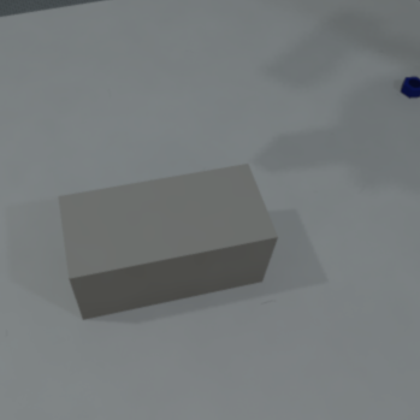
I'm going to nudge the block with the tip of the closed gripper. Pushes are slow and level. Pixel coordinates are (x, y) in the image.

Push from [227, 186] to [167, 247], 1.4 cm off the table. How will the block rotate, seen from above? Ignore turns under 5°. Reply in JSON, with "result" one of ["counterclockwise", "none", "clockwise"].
{"result": "clockwise"}
